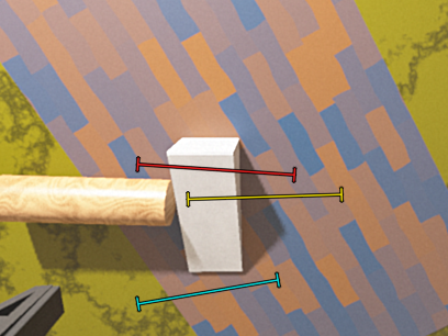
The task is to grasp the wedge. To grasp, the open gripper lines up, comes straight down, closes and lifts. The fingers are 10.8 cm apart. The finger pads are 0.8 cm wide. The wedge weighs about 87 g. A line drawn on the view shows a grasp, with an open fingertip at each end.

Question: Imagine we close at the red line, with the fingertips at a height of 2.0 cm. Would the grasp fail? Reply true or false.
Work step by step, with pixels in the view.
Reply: Open fingertips: (137, 164) and (294, 174)
Way in: clear.
The fingers overlap it by 1.7 cm from their tips.
Width at the pads: 4.0 cm
Once gripped, the pads press on it head-on.
Weight: about 87 g
Center of mass: (209, 193), 2.0 cm horizontally from the middle of where it's gripped
The pads can hold that.
Answer: false
